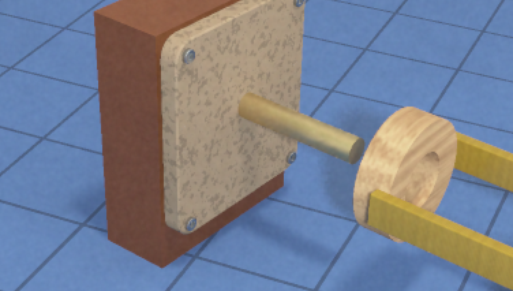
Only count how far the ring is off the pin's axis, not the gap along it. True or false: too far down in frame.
True
